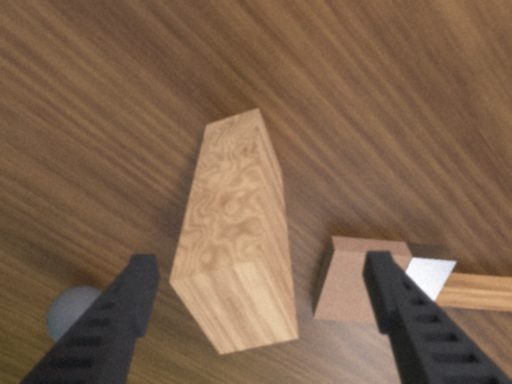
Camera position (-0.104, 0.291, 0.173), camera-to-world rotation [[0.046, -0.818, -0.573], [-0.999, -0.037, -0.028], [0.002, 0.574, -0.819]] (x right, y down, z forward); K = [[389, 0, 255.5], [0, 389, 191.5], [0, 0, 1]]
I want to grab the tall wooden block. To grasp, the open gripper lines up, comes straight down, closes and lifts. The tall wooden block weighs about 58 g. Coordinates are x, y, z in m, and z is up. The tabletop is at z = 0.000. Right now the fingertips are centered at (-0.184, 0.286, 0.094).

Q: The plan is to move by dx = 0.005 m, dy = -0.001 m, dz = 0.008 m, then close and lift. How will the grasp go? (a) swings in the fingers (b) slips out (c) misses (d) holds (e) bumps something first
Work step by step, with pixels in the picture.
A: Open fingertips: (155, 275) and (380, 272)
Their height above the table: 0.103 m
Way in: clear.
Between the pads: nothing. They close 0.003 m short of it.
Answer: c

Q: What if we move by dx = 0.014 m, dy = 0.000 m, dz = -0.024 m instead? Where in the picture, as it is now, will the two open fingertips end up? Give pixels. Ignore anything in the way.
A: (169, 178) and (355, 175)

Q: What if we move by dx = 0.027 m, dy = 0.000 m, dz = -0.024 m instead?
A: (166, 141) and (363, 138)

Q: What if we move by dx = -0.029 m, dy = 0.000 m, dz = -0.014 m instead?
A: (175, 295) and (338, 293)

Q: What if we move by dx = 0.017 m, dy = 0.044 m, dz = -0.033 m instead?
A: (38, 149) and (216, 146)
